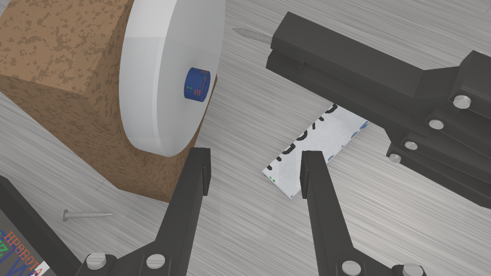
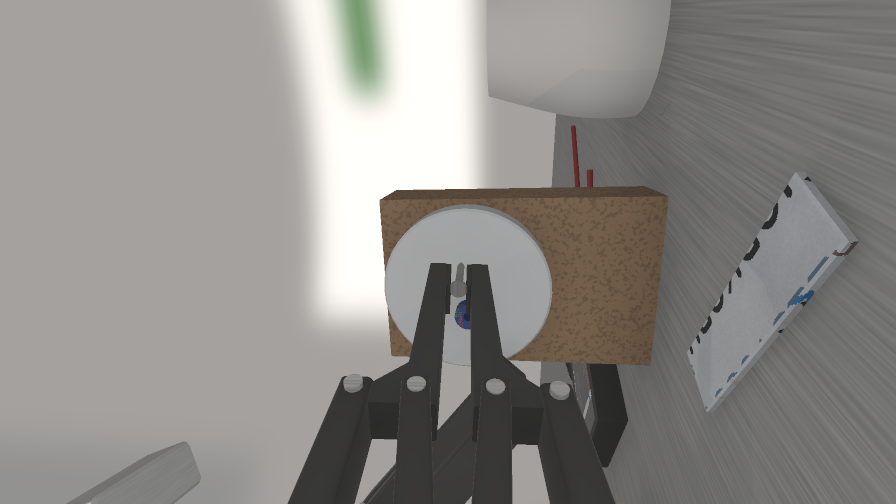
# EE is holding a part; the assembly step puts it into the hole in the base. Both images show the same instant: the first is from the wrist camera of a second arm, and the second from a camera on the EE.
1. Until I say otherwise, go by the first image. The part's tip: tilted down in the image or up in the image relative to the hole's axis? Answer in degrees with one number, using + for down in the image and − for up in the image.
-5
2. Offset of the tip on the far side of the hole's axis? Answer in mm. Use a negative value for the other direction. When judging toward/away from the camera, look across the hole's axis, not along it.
11.7
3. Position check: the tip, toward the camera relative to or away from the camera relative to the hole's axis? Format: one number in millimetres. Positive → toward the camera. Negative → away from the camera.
-11.7
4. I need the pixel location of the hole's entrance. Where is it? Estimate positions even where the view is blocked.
(205, 86)
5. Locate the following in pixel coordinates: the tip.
(232, 28)
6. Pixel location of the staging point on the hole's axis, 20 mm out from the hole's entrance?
(257, 99)
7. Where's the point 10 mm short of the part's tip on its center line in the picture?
(256, 36)
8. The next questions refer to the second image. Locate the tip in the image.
(461, 262)
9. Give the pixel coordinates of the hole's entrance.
(467, 317)
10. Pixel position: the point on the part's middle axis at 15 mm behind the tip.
(459, 276)
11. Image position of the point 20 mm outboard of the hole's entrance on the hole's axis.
(463, 338)
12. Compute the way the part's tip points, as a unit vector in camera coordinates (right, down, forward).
[0.07, -0.34, 0.94]
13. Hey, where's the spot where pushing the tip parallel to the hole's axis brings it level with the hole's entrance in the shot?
(461, 260)
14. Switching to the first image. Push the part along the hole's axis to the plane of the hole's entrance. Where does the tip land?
(225, 27)
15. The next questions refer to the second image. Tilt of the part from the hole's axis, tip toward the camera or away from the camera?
Toward
